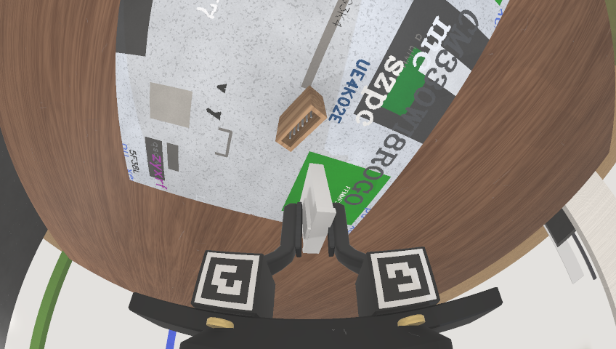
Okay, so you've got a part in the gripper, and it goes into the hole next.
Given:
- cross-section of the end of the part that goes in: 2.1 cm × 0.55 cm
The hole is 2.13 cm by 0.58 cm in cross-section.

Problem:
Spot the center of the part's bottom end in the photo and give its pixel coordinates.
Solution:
(310, 184)
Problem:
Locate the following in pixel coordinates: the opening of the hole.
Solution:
(300, 129)
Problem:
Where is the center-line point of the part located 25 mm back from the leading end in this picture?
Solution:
(317, 231)
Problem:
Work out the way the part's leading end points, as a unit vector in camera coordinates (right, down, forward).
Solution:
[-0.08, -0.61, 0.79]
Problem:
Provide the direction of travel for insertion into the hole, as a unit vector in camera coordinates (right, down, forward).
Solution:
[-0.02, -0.67, 0.75]
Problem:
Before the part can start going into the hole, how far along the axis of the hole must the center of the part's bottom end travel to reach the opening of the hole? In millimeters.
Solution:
23.1 mm
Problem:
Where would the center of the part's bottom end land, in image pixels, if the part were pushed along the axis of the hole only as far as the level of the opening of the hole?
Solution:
(309, 151)
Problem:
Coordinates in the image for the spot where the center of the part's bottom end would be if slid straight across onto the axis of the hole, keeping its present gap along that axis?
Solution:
(300, 160)
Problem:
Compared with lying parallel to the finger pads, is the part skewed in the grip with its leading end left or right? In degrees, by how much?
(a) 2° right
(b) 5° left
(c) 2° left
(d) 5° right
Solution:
b
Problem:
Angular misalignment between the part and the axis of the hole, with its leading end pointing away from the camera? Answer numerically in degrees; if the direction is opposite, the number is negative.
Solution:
4
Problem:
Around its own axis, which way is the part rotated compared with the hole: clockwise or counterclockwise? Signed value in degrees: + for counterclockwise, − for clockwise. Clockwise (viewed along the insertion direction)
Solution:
30
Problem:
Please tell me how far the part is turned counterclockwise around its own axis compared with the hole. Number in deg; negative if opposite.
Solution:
30
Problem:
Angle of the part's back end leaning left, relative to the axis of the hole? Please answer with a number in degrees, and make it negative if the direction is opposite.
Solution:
-3
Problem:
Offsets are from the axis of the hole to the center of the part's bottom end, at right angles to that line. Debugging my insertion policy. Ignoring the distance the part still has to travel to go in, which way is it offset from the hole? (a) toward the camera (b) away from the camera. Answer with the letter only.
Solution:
b
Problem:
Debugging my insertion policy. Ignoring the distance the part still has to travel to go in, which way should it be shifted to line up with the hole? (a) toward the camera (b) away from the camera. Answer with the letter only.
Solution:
a
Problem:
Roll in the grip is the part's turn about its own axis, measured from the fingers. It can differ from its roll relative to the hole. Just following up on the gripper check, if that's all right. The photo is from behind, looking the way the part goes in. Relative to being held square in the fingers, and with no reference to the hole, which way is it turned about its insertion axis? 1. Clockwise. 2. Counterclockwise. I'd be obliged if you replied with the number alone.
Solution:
1
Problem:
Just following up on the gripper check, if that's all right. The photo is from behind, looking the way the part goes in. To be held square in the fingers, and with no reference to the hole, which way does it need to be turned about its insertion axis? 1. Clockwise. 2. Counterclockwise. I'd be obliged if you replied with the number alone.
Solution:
2
